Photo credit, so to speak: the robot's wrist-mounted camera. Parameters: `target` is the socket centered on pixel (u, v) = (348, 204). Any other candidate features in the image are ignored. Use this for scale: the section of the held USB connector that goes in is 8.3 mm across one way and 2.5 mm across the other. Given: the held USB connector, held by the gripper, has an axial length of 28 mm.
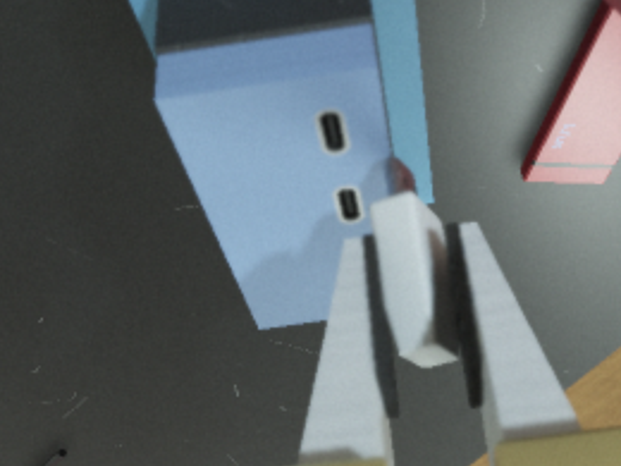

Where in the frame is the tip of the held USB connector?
[398, 167]
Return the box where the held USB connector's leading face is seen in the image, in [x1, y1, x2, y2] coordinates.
[382, 155, 413, 178]
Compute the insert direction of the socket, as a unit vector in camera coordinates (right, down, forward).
[-0.10, -0.78, 0.62]
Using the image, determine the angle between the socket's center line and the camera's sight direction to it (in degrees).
54
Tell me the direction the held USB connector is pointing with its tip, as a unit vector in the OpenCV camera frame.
[-0.13, -0.88, 0.46]
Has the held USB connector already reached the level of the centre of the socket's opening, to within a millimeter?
yes
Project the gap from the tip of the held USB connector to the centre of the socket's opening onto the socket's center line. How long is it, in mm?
0.8 mm
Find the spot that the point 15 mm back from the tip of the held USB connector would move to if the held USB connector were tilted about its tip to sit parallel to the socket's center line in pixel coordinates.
[411, 255]
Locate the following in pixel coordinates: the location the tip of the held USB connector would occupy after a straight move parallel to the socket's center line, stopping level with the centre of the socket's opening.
[397, 162]
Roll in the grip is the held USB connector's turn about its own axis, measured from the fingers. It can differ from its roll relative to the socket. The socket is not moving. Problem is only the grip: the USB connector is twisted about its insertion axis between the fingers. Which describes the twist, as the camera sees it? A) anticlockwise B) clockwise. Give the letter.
A
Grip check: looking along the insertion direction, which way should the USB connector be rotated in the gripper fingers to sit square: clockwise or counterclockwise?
Clockwise
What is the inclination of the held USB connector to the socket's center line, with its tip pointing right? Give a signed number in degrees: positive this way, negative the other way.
-1
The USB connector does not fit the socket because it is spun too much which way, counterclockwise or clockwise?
counterclockwise
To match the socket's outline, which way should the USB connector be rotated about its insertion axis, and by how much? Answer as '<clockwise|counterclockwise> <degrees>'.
clockwise 18
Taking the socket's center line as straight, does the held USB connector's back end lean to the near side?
no
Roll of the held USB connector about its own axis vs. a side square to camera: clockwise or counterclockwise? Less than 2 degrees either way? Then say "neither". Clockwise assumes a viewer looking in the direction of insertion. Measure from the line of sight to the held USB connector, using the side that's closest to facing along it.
counterclockwise
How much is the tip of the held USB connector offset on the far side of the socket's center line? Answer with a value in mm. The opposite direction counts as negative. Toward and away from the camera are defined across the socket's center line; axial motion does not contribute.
-8.7
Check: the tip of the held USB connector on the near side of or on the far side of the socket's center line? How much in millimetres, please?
8.7 mm to the near side
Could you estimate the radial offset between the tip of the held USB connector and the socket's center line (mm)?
11.8
